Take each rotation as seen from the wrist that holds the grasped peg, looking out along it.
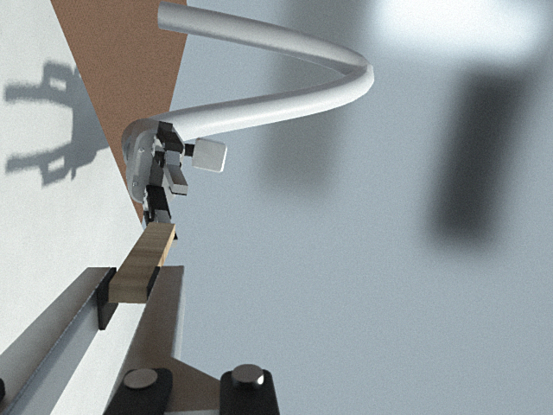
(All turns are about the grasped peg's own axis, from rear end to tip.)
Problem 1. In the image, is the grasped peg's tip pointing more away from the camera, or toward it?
Away
